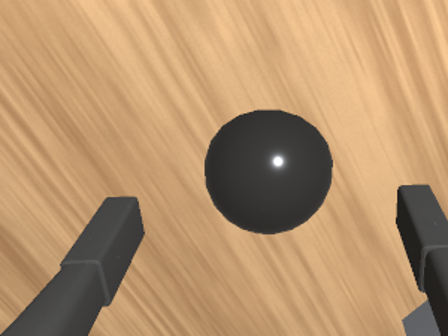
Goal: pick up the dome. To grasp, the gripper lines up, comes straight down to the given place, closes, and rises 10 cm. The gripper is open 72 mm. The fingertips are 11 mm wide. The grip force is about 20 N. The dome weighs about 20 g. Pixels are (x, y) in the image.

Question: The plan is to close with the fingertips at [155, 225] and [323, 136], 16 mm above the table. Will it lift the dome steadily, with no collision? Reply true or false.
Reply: false
